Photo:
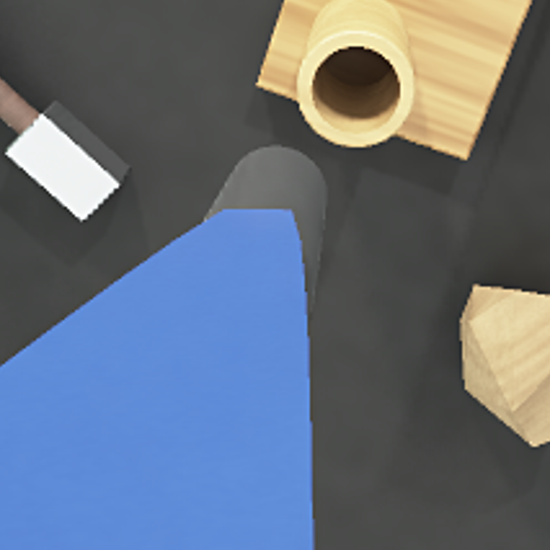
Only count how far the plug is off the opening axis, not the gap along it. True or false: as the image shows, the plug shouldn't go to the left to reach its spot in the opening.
True
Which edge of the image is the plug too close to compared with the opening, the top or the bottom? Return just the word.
bottom
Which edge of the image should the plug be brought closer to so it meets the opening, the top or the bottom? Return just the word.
top
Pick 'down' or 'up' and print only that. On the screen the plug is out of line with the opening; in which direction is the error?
down
